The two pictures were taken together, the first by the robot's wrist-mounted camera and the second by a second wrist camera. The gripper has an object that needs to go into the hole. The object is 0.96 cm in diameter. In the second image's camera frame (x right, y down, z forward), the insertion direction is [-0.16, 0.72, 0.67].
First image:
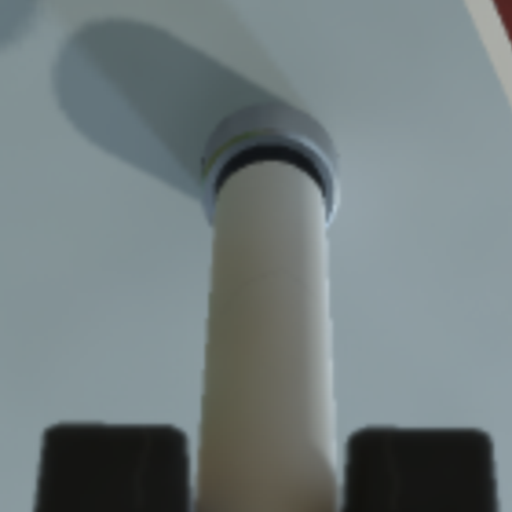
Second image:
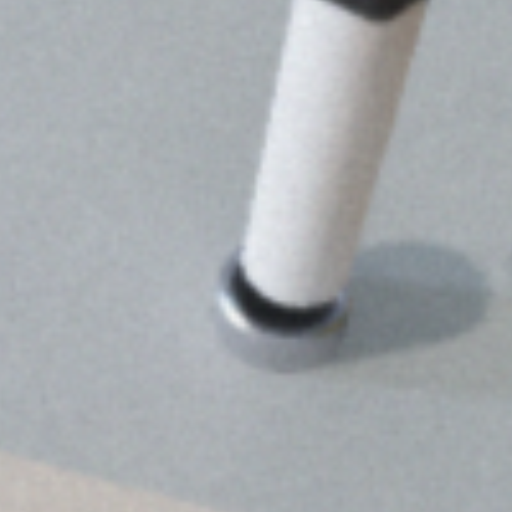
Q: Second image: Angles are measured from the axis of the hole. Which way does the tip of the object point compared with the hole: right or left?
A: Left
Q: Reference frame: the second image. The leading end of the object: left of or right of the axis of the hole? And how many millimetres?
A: 1 mm right
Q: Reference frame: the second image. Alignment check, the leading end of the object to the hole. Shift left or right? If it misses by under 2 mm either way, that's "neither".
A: neither
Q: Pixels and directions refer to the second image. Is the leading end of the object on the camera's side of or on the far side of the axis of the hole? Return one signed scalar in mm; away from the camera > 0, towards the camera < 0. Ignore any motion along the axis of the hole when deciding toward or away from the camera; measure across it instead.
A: 0
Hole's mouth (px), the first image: (269, 196)
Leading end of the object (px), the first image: (270, 213)
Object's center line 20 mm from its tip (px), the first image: (268, 338)
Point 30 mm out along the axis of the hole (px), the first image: (266, 400)
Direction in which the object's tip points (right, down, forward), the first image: [0.01, -0.69, 0.72]
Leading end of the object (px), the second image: (297, 262)
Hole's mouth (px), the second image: (286, 285)
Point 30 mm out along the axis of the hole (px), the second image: (330, 46)
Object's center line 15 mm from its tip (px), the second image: (324, 151)
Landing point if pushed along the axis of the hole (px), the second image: (291, 290)
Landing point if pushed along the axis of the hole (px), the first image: (270, 189)
